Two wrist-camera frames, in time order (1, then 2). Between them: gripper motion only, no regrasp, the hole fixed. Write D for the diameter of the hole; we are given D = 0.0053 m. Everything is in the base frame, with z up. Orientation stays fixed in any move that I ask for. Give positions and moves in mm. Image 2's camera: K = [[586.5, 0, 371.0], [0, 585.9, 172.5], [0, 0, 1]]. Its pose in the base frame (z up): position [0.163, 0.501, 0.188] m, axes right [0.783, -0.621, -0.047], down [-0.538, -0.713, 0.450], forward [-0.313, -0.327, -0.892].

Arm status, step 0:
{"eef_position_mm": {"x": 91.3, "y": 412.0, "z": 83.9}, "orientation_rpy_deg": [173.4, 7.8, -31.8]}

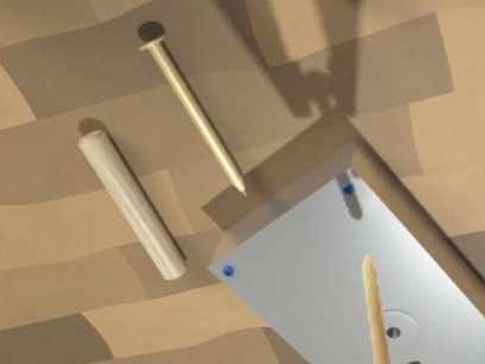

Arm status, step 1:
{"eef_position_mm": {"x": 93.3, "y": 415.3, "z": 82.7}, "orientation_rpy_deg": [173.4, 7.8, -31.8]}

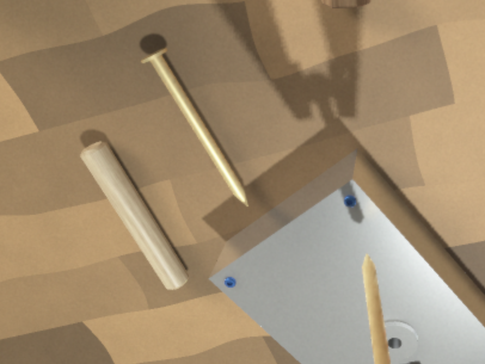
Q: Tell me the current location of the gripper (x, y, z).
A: {"x": 93.3, "y": 415.3, "z": 82.7}
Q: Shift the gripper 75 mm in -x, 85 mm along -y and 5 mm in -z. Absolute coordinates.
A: {"x": 18.3, "y": 330.3, "z": 77.7}
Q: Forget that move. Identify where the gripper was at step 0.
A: {"x": 91.3, "y": 412.0, "z": 83.9}
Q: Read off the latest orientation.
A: [173.4, 7.8, -31.8]
